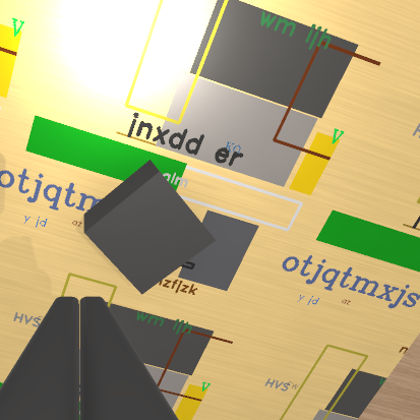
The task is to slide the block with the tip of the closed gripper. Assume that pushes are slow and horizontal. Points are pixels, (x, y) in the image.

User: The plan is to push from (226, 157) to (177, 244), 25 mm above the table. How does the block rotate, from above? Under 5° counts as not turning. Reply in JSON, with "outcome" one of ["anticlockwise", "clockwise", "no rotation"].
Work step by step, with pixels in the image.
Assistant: In the image, it goes mostly down.
The center of mass is at (146, 226). Projected to the push's height, it's at (147, 230).
The push's line passes right of the center of mass.
Pushing down, right of the center of mass, turns it clockwise.
Answer: {"outcome": "clockwise"}
